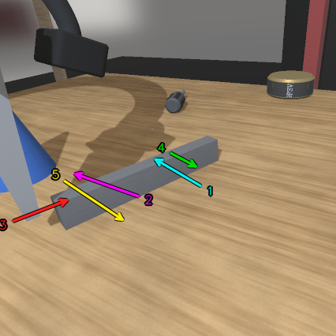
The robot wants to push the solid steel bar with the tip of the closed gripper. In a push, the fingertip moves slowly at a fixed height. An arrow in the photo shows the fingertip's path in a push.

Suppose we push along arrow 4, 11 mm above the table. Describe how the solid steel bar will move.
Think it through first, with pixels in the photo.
The push goes from (170, 153) to (195, 166).
In the photo, it goes mostly right.
The center of mass is at (148, 175).
The push's line passes above the center of mass.
Pushing right, above the center of mass, turns it clockwise.
Answer: It slides, and turns clockwise by about 20° (seen from above).
